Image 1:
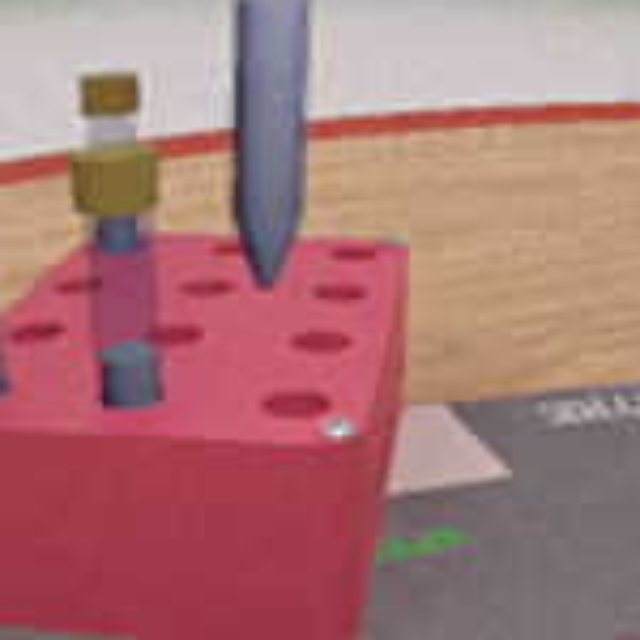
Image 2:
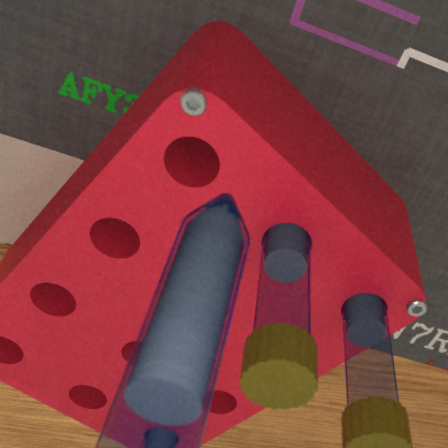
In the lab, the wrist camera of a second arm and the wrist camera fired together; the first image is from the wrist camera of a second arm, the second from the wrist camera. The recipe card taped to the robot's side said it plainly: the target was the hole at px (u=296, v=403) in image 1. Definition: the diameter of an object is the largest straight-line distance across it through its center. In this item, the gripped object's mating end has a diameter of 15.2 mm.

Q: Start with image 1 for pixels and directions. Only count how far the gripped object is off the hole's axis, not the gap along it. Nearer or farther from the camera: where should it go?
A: farther
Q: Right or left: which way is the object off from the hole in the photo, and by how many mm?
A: Left, 6.2 mm
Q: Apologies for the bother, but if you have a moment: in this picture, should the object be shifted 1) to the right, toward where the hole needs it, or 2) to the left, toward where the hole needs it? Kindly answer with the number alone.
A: 1
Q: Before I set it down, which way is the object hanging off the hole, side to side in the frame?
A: Left
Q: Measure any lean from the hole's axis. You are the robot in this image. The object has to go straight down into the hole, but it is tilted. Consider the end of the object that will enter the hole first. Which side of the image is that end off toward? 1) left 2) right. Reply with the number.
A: 1
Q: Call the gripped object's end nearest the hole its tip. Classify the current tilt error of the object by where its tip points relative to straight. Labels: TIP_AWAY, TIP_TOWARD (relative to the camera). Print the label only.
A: TIP_TOWARD
